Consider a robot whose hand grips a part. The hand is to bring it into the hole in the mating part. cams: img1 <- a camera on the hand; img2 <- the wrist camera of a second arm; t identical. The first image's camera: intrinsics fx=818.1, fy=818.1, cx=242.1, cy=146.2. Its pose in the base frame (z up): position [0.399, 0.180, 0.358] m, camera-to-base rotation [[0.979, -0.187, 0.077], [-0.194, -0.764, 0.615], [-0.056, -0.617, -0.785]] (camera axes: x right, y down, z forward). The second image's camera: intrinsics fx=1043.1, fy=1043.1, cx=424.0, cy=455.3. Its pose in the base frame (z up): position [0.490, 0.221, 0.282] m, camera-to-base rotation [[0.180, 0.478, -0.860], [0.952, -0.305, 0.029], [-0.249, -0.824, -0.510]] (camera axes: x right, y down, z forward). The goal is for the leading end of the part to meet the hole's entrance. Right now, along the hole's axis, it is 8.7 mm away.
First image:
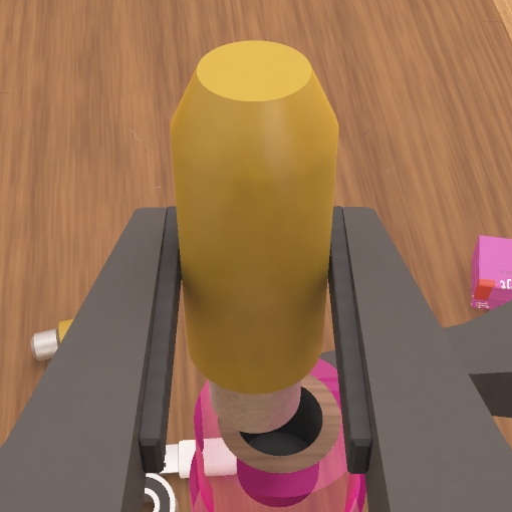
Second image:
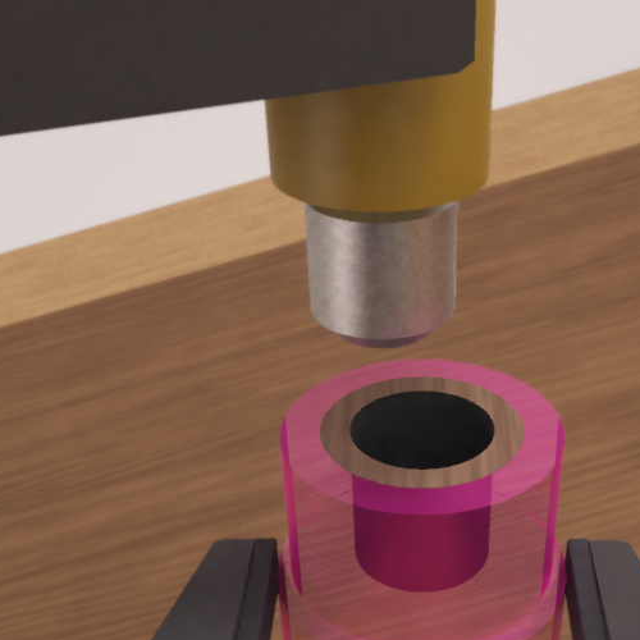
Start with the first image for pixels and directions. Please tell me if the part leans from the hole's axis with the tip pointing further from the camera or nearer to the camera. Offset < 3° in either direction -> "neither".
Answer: neither
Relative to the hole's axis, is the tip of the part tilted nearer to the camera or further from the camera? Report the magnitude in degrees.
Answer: 0.0°
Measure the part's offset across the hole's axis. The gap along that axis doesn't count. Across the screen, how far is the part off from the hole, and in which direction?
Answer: 3.5 mm to the left
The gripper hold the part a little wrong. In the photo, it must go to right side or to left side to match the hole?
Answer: Right side
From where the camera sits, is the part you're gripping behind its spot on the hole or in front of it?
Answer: In front
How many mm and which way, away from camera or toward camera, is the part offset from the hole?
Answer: 3.6 mm toward the camera.
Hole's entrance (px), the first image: [279, 416]
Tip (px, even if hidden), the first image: [255, 401]
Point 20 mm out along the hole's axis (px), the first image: [281, 329]
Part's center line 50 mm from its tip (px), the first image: [254, 111]
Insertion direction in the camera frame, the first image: [0.01, 0.80, 0.60]
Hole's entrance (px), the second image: [422, 428]
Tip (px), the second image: [383, 324]
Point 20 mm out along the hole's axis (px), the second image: [422, 219]
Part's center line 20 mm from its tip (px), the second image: [378, 96]
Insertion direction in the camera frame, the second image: [0.00, 0.83, 0.56]
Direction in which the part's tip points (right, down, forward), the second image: [0.00, 0.83, 0.56]
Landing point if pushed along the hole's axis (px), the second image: [385, 407]
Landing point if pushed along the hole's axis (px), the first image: [255, 437]
